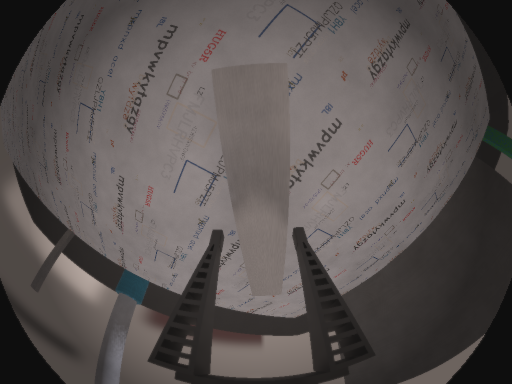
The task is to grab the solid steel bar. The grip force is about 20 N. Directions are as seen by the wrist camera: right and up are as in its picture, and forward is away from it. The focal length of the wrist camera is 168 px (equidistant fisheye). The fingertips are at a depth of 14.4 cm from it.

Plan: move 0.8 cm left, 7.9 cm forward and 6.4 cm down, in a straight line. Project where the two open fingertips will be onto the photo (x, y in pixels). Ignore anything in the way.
(230, 262) and (272, 262)

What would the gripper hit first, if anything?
The solid steel bar
